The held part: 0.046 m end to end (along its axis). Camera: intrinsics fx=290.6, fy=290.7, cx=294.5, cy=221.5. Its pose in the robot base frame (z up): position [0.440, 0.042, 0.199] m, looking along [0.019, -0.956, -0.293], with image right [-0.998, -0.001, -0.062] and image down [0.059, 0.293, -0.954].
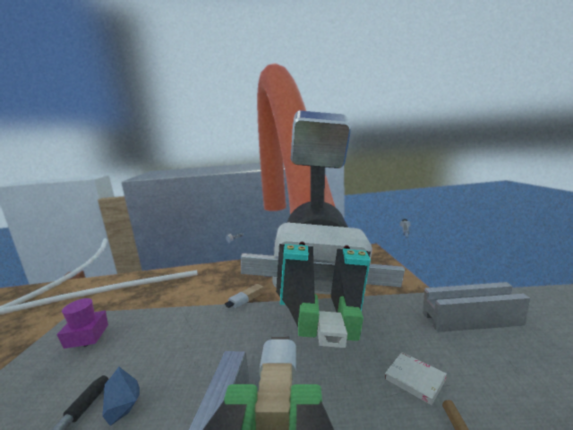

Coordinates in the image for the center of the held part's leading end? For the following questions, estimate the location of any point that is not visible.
(280, 339)
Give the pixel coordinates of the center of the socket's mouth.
(333, 339)
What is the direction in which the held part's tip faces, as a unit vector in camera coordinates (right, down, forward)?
[0.01, -0.19, 0.98]
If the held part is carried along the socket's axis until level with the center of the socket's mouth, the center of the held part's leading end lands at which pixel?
(281, 332)
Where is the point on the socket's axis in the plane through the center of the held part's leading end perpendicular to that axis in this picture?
(334, 347)
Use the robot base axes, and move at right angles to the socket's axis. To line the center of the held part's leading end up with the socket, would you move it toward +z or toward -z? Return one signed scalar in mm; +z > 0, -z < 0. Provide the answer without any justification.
-5
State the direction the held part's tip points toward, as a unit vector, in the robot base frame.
[0.00, -0.99, -0.10]
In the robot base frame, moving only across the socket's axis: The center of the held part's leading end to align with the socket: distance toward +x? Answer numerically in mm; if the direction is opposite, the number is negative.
-26
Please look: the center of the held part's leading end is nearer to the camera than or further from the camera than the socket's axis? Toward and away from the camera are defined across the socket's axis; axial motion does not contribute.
nearer
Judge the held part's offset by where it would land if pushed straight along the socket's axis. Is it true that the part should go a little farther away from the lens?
Yes
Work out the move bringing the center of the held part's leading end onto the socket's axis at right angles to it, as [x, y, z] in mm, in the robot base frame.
[-25.9, 0.7, -5.5]
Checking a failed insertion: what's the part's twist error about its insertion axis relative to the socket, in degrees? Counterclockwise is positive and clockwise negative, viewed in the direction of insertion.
6°
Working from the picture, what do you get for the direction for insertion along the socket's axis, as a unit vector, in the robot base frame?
[0.00, -0.99, -0.13]
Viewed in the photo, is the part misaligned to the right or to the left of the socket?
Left
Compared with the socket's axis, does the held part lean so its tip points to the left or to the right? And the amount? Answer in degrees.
0°
